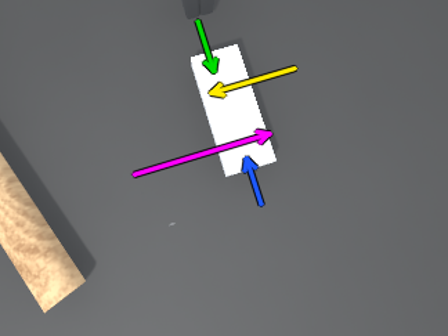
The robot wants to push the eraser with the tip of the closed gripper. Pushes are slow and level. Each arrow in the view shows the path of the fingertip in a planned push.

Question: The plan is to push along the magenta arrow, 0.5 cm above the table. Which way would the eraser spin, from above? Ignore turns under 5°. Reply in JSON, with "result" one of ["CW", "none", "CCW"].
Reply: {"result": "CCW"}
